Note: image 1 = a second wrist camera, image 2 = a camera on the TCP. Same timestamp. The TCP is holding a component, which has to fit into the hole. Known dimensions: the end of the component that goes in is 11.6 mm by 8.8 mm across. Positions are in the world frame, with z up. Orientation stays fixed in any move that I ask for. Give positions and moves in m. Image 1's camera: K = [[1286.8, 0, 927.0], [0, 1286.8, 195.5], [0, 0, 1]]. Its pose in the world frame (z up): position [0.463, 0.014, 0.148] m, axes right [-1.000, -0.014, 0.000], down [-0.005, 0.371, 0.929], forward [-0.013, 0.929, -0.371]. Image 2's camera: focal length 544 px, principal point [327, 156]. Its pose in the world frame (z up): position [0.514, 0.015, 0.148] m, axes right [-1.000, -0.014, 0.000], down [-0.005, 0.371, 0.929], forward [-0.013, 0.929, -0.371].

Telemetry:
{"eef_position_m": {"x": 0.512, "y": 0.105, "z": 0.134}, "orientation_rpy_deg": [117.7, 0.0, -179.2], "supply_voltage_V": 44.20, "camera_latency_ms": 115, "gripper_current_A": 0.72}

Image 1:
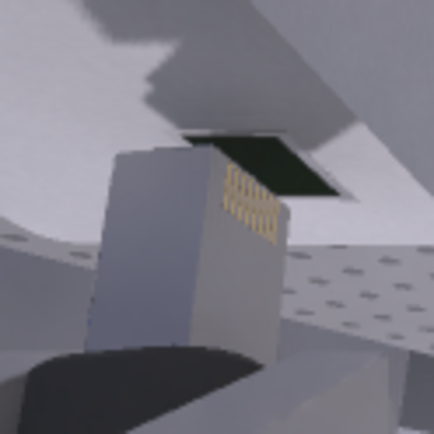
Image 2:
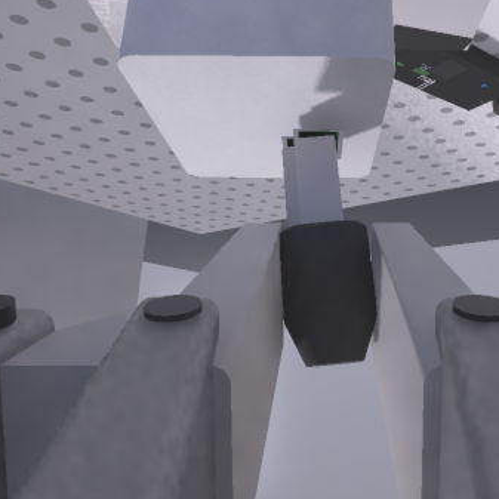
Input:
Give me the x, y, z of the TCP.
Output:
{"x": 0.512, "y": 0.105, "z": 0.134}
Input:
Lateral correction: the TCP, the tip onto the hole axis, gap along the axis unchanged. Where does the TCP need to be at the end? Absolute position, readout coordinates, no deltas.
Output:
{"x": 0.511, "y": 0.111, "z": 0.134}
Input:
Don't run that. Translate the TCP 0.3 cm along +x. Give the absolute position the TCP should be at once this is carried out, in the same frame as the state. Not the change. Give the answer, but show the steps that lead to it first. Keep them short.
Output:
Now at {"x": 0.512, "y": 0.105, "z": 0.134}
Move by {"x": 0.003, "y": 0.000, "z": 0.000}
x: 0.512 + 0.003 = 0.515
y: 0.105 + 0.000 = 0.105
z: 0.134 + 0.000 = 0.134
Answer: {"x": 0.515, "y": 0.105, "z": 0.134}
